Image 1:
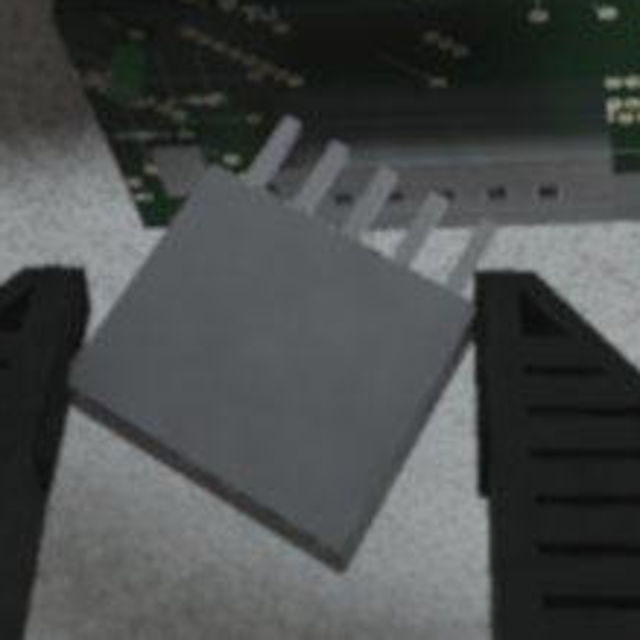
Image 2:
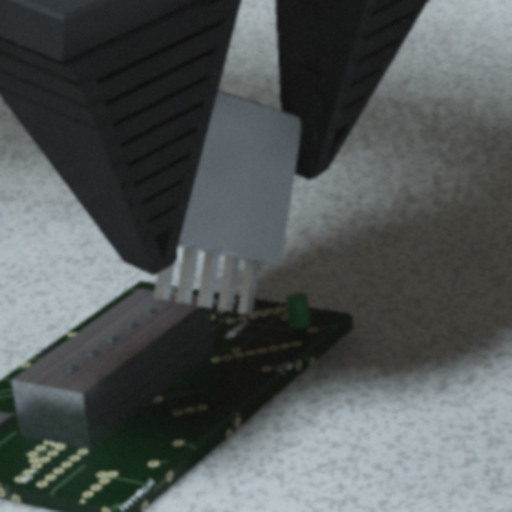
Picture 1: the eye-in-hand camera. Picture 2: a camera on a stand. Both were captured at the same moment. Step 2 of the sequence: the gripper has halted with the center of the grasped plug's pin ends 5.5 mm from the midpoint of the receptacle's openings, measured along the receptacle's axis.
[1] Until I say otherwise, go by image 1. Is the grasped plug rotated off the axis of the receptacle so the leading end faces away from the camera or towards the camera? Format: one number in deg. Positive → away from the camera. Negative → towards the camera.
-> -4.3
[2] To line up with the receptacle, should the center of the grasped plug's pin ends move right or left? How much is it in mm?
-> right, 5 mm
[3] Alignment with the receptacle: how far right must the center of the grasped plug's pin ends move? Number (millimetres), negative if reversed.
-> 5
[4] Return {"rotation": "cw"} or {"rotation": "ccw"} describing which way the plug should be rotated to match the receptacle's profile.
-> {"rotation": "ccw"}
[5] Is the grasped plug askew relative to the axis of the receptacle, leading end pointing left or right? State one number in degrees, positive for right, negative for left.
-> 29.0
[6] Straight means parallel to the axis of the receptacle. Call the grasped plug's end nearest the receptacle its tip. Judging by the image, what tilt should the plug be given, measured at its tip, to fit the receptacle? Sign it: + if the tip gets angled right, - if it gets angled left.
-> -29.0°
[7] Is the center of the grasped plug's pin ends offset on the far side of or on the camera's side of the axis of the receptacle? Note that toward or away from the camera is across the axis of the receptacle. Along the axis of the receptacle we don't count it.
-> camera's side
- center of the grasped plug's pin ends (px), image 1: [389, 172]
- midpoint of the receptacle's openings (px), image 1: [444, 197]
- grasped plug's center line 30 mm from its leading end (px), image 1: [200, 475]
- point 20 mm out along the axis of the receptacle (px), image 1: [446, 396]
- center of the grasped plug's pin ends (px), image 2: [204, 306]
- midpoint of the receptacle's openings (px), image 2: [112, 338]
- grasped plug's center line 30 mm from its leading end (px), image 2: [235, 101]
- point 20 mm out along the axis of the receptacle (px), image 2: [95, 212]
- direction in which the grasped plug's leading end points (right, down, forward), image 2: [-0.15, 0.99, -0.05]
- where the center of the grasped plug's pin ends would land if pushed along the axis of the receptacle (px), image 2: [208, 341]
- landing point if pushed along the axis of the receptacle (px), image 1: [391, 120]
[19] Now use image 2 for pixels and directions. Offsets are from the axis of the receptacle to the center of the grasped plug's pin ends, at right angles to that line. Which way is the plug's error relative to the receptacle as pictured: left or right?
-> Right
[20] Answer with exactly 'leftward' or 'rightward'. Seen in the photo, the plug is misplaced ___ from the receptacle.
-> rightward
